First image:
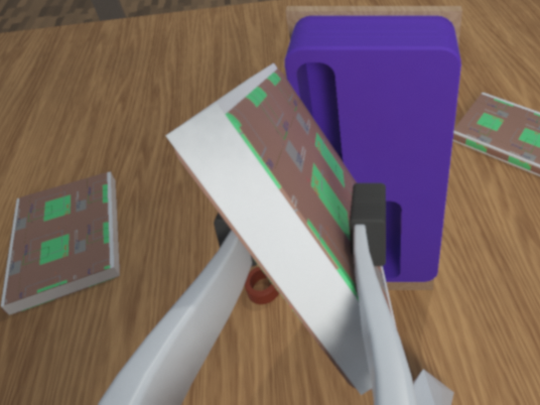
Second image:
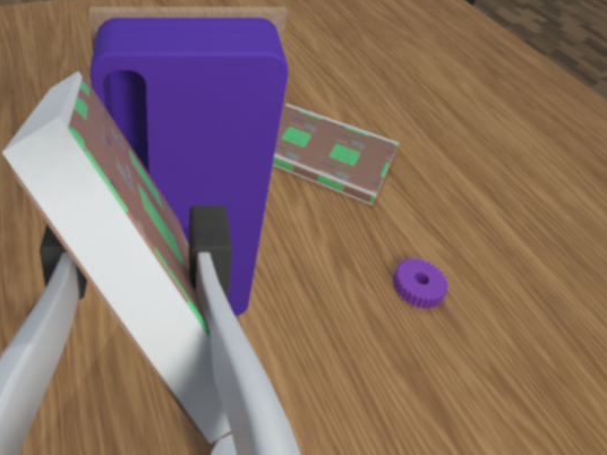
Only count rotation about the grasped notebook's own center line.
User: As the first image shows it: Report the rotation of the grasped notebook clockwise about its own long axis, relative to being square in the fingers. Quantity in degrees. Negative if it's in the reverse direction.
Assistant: -32
